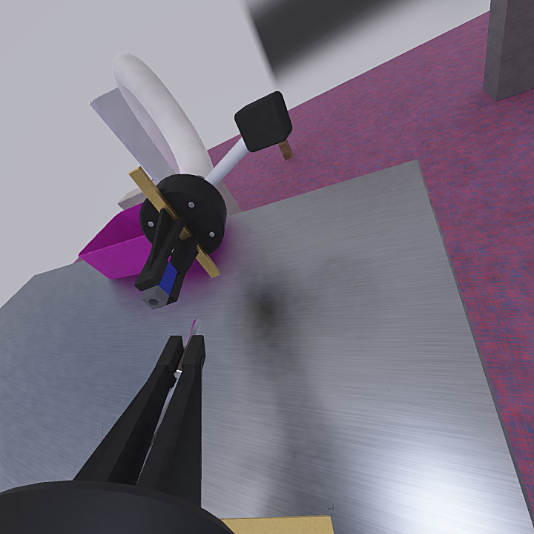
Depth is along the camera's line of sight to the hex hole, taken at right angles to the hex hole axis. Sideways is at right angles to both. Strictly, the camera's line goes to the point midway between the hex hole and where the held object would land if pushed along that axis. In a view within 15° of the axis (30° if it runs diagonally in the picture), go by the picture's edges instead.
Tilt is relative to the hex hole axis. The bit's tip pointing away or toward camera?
away
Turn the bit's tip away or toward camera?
toward
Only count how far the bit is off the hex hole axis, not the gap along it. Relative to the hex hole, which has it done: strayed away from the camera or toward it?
away
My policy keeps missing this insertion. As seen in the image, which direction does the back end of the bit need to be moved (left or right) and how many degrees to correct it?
Right, 7 degrees
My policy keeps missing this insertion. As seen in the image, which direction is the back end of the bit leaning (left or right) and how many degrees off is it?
Left, 7 degrees
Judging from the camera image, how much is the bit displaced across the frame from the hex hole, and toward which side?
31.3 mm toward the right
